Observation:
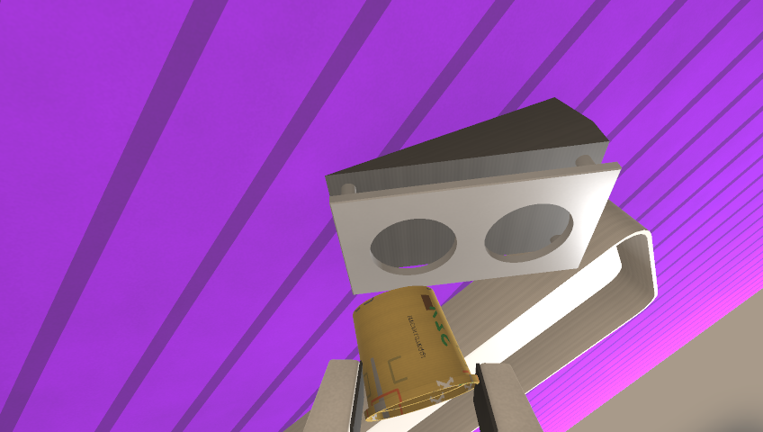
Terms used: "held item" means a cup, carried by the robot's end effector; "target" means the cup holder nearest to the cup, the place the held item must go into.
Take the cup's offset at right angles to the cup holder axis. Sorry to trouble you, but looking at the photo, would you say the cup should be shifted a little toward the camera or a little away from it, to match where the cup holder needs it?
toward

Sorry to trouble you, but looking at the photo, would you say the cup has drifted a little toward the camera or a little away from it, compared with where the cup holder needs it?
away

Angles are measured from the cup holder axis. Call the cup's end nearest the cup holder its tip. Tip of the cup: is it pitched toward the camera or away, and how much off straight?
Toward, 13°

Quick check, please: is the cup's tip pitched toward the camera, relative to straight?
Yes

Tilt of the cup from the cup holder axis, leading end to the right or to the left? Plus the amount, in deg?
Left, 10 degrees

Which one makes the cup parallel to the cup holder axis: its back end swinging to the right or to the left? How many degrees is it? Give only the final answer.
Left, 10 degrees
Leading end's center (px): [393, 305]
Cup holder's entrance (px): [413, 249]
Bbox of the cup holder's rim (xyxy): [369, 218, 456, 275]
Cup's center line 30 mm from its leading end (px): [423, 401]
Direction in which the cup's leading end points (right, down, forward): [-0.27, -0.81, 0.52]
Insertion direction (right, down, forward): [-0.08, -0.71, 0.70]
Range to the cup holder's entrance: 14.2 cm

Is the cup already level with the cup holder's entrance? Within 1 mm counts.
No
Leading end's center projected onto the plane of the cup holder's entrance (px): [388, 257]
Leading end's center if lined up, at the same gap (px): [421, 296]
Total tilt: 16 degrees
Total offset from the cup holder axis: 9.8 mm
